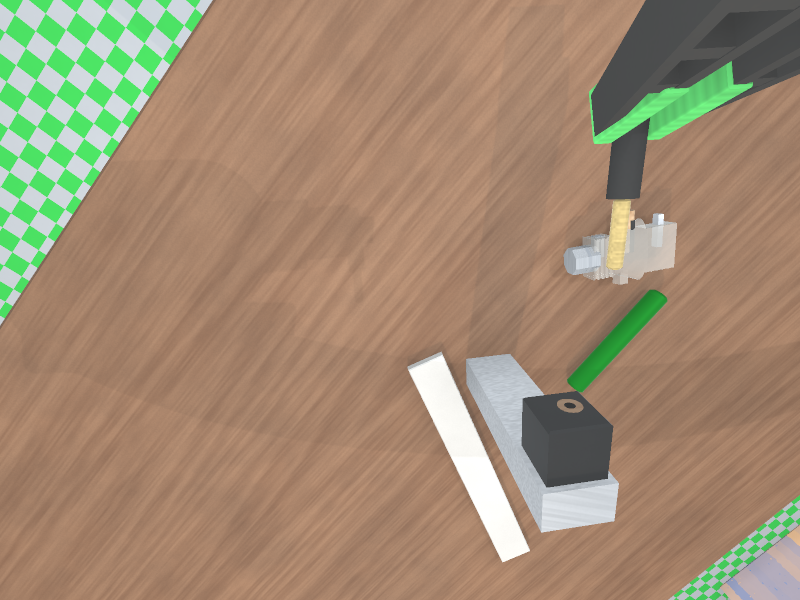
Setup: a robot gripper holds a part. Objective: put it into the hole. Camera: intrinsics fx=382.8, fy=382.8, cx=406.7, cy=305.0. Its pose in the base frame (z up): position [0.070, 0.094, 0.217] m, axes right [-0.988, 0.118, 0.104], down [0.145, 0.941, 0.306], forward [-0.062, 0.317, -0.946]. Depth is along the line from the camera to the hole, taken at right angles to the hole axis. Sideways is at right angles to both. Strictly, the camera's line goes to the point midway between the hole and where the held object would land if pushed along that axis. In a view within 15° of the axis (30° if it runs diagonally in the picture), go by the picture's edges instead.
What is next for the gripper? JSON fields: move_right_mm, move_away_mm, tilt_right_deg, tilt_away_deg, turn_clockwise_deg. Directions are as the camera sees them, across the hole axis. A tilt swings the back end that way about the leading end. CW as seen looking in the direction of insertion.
{"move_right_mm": -9.5, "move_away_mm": 27.2, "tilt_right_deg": -1, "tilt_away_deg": -1, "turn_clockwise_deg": 0}
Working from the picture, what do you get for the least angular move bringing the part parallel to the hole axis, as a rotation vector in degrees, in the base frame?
[-1, 0, 2]
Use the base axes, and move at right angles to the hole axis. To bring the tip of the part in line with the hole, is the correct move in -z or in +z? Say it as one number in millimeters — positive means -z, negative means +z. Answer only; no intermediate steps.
28.2
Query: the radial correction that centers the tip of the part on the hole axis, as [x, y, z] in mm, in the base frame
[-6.2, 0.3, -28.2]
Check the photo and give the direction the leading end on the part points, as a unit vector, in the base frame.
[0.07, 1.00, 0.01]
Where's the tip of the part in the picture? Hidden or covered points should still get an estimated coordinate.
[614, 268]
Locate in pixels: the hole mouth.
[569, 405]
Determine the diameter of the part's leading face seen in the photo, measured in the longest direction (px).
12
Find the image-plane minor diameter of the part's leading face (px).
2
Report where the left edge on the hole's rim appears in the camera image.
[564, 404]
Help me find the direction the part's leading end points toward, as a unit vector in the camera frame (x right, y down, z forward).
[0.05, 0.95, 0.30]
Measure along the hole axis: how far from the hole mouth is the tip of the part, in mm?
61.0 mm
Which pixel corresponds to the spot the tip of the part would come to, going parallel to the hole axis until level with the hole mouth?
[596, 457]
